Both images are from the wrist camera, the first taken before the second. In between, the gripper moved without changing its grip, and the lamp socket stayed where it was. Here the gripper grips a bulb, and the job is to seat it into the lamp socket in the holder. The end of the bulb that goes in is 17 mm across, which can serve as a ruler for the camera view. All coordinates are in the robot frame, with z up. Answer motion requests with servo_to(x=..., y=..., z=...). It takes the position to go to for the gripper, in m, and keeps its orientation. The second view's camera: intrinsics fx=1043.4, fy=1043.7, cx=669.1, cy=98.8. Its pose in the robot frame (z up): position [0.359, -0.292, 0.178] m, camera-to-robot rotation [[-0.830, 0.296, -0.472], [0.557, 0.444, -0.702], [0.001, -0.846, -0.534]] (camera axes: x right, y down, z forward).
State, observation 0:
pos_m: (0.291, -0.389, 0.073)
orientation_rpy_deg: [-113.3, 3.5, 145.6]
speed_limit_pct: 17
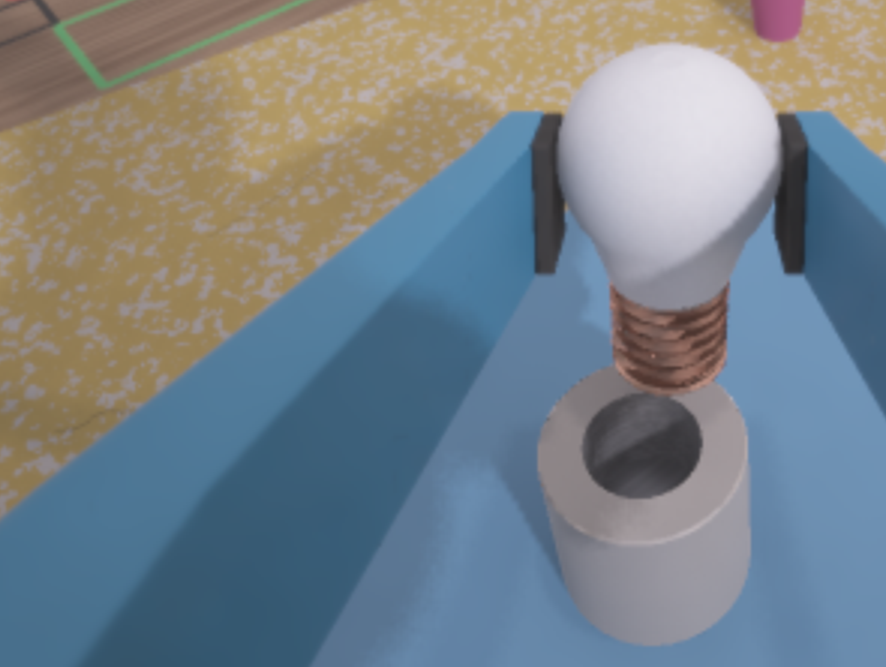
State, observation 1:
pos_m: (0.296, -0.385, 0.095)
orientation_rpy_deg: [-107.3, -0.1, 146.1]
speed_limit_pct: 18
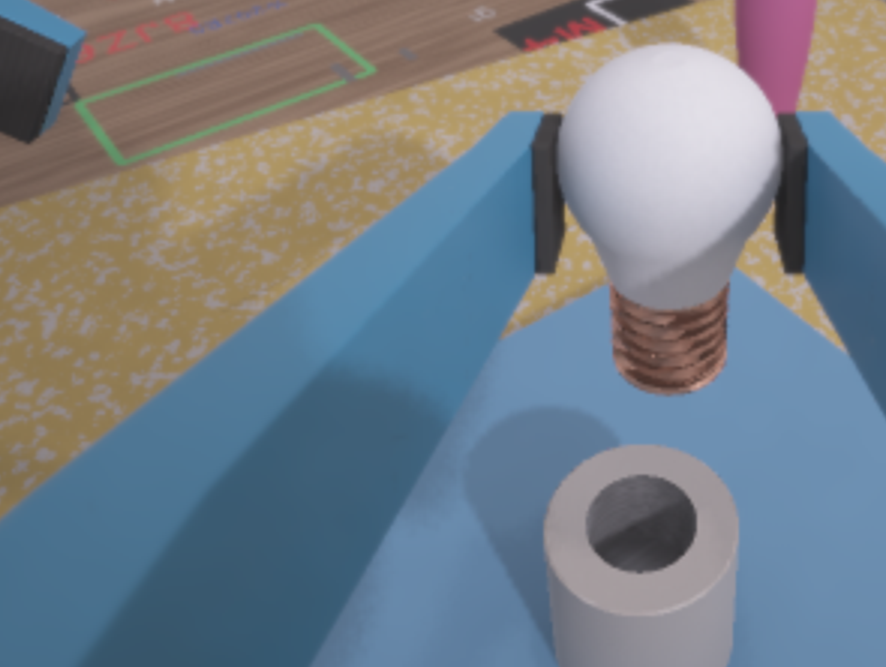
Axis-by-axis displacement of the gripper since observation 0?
(0.005, 0.004, 0.022)
